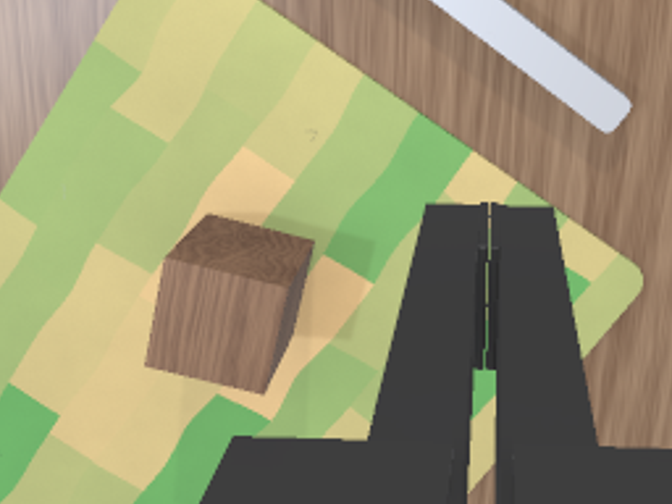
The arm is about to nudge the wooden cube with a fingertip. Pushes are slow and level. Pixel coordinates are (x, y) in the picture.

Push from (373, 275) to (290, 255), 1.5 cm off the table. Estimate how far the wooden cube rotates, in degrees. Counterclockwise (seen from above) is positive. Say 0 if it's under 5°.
21
